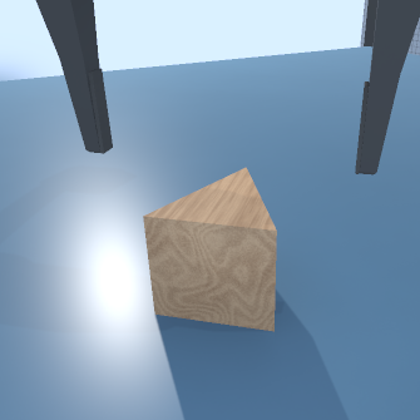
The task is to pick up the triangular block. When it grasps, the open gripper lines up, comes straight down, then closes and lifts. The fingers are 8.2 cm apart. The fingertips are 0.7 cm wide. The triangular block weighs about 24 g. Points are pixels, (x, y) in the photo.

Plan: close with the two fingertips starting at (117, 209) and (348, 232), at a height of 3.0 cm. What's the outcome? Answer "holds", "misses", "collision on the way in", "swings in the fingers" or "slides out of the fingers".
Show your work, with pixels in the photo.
Way in: clear.
The fingers overlap it by 0.8 cm from their tips.
Width at the pads: 2.8 cm
Once gripped, the pads press on it about 25° from head-on.
Weight: about 24 g
Center of mass: (224, 250), 0.2 cm horizontally from the middle of where it's gripped
The pads can hold that.
Answer: holds
